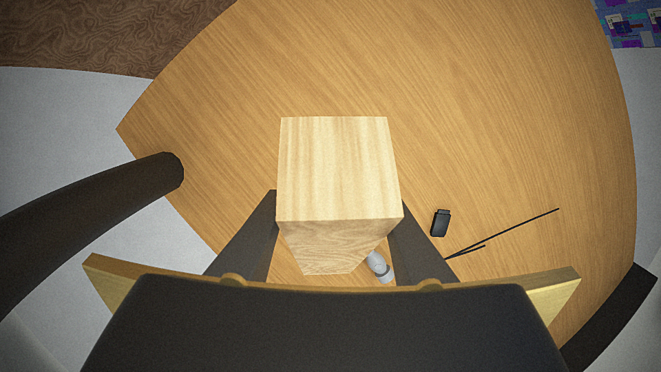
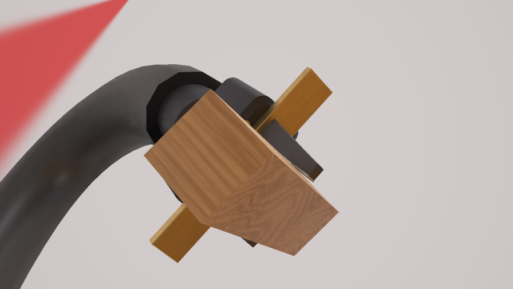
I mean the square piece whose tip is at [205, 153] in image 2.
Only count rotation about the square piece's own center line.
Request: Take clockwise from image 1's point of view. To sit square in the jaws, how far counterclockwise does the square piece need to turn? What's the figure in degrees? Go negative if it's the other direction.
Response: -4
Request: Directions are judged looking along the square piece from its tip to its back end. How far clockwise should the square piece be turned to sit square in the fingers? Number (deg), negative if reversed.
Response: -4
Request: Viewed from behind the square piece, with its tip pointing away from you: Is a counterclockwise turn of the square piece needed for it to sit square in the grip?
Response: No
